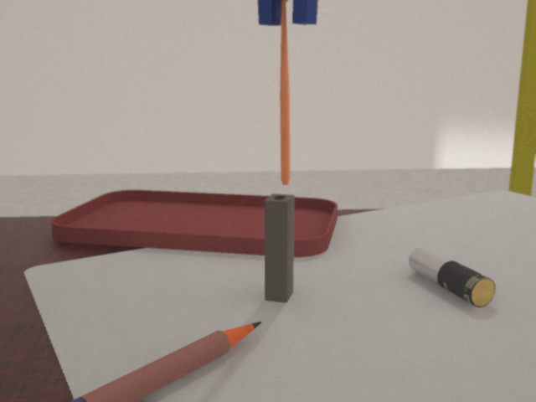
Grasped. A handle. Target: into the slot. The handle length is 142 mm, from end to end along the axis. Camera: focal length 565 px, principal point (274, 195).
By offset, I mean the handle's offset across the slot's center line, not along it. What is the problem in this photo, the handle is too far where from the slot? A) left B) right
B
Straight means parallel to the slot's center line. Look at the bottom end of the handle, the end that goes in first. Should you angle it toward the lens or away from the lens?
away
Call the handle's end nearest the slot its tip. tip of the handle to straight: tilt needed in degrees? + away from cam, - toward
+3°
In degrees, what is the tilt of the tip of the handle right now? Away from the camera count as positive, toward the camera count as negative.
-3°
